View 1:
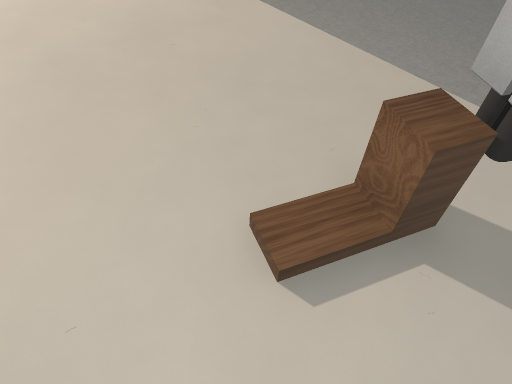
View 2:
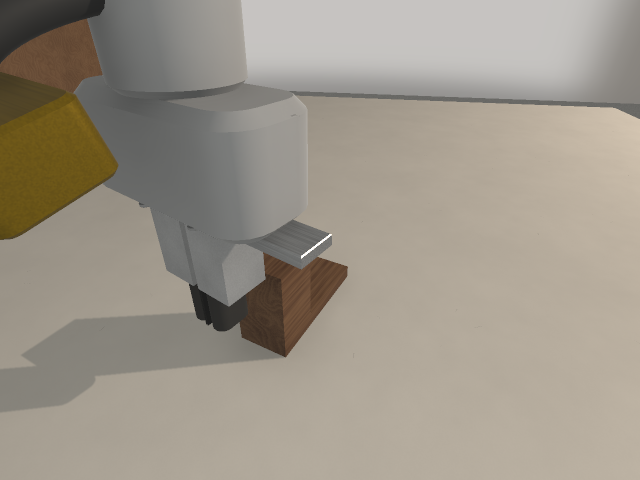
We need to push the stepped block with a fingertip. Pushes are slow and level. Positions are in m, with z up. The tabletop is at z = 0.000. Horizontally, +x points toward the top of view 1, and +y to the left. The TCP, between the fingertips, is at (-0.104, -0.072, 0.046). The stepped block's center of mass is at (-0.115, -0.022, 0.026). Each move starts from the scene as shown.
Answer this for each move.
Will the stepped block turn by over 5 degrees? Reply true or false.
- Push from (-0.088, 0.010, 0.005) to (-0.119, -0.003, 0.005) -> true
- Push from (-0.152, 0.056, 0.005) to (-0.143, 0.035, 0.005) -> false
